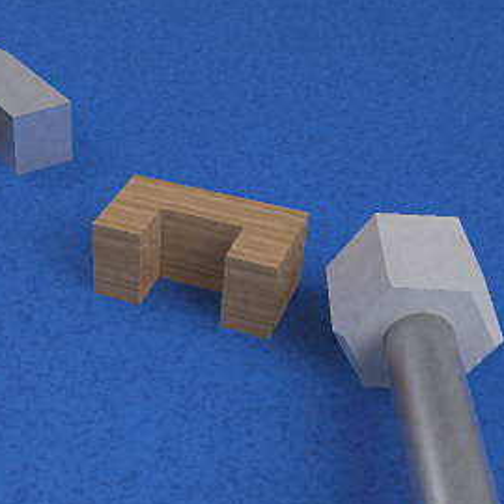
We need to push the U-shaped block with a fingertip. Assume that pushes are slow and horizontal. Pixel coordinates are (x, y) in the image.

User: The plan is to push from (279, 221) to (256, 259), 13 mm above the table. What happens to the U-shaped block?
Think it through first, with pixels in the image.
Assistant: In the image, it goes mostly down.
The center of mass is at (201, 249). Projected to the push's height, it's at (201, 257).
The push's line passes right of the center of mass.
Pushing down, right of the center of mass, turns it clockwise.
Answer: It slides, and turns clockwise by about 20° (seen from above).
